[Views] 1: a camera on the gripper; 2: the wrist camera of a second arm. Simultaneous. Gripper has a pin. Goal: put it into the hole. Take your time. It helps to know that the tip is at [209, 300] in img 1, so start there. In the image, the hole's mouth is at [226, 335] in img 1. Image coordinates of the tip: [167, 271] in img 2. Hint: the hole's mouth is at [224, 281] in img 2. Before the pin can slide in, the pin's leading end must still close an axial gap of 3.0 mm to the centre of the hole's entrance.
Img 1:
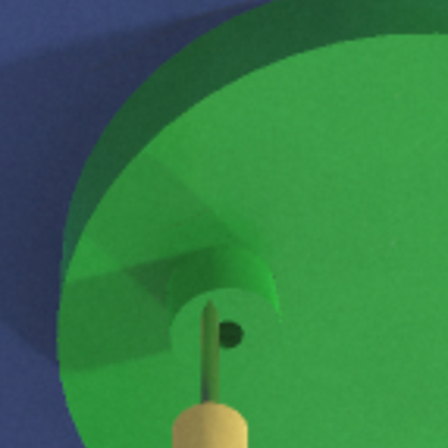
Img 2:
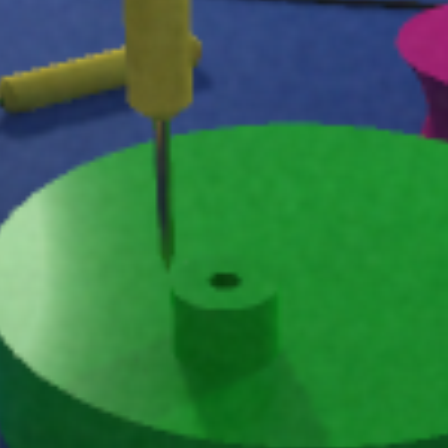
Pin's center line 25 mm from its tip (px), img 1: [209, 420]
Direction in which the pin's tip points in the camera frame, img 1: [0.00, -0.45, 0.89]
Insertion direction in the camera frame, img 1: [-0.06, -0.45, 0.89]
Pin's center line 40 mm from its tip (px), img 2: [156, 10]
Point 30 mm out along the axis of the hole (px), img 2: [220, 86]
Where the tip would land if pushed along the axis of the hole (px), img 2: [168, 289]
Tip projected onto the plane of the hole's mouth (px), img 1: [208, 287]
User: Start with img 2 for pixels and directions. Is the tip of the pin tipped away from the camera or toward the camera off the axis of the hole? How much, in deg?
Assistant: Away, 4 degrees
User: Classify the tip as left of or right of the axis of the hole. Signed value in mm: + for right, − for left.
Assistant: -8
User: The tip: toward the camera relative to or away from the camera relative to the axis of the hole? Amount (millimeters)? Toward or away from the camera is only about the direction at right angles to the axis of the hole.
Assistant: Toward, 2 mm
